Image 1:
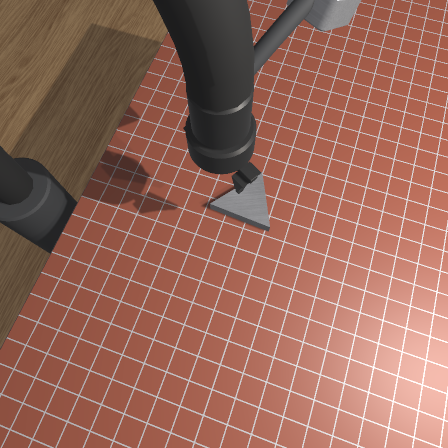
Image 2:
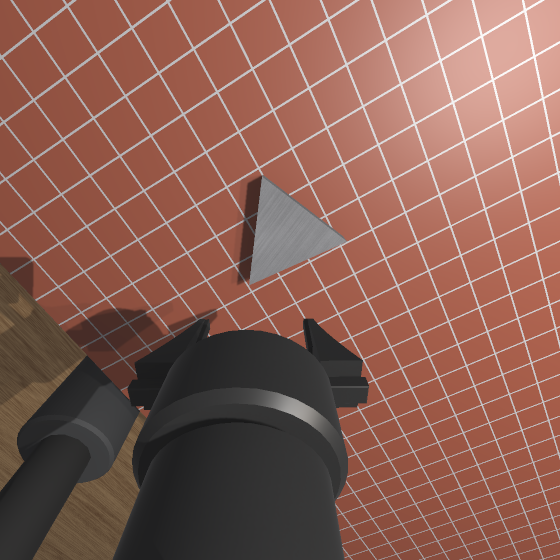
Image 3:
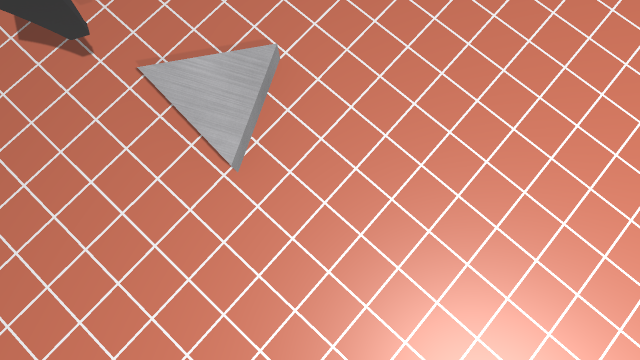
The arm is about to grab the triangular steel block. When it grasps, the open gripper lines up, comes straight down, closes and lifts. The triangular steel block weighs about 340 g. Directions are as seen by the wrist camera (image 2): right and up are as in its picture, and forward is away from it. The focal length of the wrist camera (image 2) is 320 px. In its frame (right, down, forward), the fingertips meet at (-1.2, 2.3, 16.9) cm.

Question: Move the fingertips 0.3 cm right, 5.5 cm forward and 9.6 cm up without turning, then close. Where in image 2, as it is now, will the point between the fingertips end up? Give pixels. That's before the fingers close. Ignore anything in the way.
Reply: (267, 174)

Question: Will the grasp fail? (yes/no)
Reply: yes

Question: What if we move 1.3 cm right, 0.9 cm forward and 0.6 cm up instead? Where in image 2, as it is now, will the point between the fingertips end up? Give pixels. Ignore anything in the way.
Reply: (281, 309)

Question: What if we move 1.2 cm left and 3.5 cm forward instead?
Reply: (240, 315)

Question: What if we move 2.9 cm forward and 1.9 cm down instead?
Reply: (260, 348)

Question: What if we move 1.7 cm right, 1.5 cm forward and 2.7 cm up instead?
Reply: (288, 273)
